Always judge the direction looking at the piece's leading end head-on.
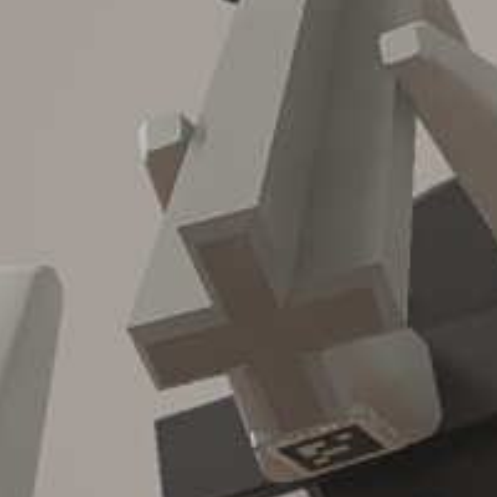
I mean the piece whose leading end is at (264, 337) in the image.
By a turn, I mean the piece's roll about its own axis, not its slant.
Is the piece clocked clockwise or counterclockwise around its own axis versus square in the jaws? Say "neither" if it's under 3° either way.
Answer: clockwise
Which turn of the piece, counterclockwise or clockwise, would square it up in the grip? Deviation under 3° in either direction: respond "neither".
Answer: counterclockwise
